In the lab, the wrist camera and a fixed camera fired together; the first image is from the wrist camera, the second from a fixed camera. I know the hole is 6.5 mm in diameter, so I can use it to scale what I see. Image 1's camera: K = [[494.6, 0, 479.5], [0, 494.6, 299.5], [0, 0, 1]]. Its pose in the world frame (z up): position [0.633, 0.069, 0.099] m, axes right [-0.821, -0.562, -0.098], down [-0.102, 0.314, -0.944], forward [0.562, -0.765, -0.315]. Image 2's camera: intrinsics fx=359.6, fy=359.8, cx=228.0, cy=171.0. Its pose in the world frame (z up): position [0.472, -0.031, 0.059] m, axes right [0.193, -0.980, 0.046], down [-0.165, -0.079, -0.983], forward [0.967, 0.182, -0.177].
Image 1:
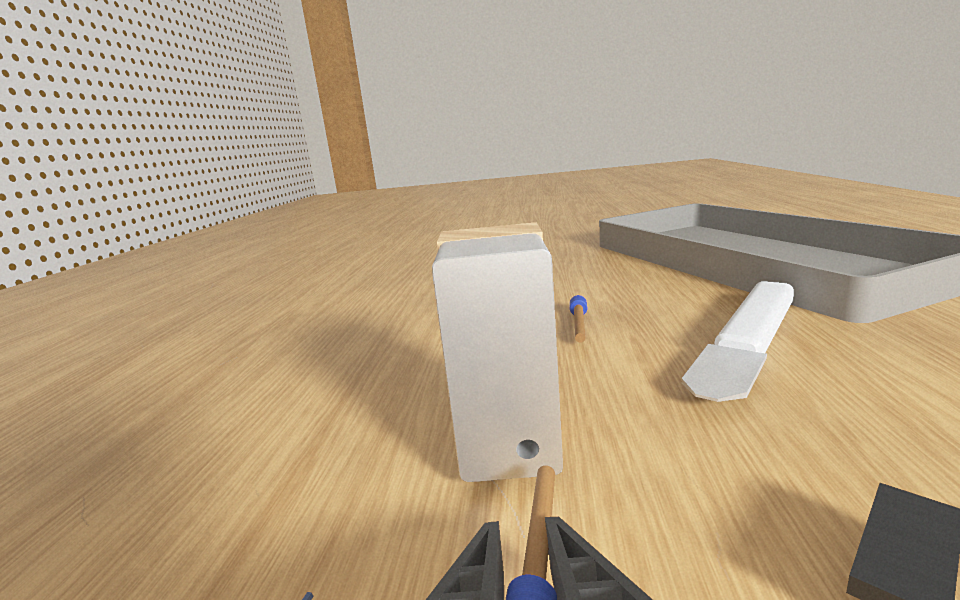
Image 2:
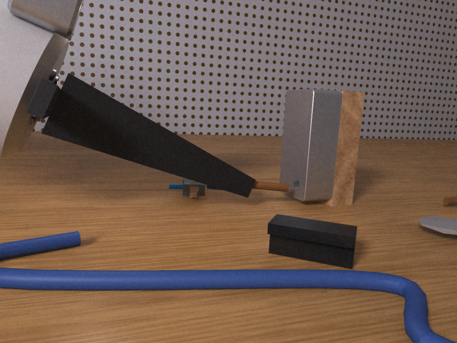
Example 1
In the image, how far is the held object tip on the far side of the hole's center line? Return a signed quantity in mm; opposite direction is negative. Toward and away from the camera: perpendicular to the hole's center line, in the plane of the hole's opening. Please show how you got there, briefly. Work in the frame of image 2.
Image 2: tip at [287, 187], hole at [296, 183]
Image 1: tip at [546, 473], hole at [527, 449]
Let g be the gap along the axis, d the offset away from image 2's camera, and s the offset downward in image 2
s ≈ 2.5 mm
In image 2 it looks 5.5 mm out along the axis: 0.83 g + 0.56 d = 5.5
In image 1 it looks 3.9 mm across the axis (right is positive): -0.98 d + 0.19 s = 3.9
Solving: g = 9.0 mm, d = -3.5 mm
Answer: -3.5
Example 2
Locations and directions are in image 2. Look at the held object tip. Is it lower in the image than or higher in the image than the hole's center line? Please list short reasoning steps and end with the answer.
Tip at [287, 187], hole at [296, 183]
Gap along the axis ≈ 9.0 mm
Pushed straight in, it lands at [300, 187]
Its miss has a component of 4.1 px toward the bottom of the picture
Scale that way ≈ 1.62 px/mm
Offset = 4.1 / 1.62 = 2.5 mm
Answer: Lower
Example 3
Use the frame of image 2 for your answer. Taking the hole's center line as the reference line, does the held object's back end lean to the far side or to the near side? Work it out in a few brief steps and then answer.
If it were straight, the held object would be seen about 58° from end-on
It's seen about 67° from end-on
Its back end leans 67 - 58 = 9° to the far side, so its tip points to the near side
Answer: Far side
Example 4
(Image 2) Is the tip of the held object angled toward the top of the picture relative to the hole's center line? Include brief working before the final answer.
Tip at [287, 187]
20 mm back along its center line: [256, 185]
If it were straight, that would be at [258, 189]
The difference has a component of 4.5 px toward the top of the picture
At about 1.7 px/mm, that's 4.5 / 1.7 = 2.6 mm
Its back end leans asin(2.6 / 20) = 7° that way, so its tip points toward the bottom of the picture
Answer: No
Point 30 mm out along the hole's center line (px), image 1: [539, 529]
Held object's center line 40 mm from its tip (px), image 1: [532, 594]
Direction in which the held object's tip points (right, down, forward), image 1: [0.20, -0.24, 0.95]
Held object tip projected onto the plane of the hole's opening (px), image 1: [542, 452]
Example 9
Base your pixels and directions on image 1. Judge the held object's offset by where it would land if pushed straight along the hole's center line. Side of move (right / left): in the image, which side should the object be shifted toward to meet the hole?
Left
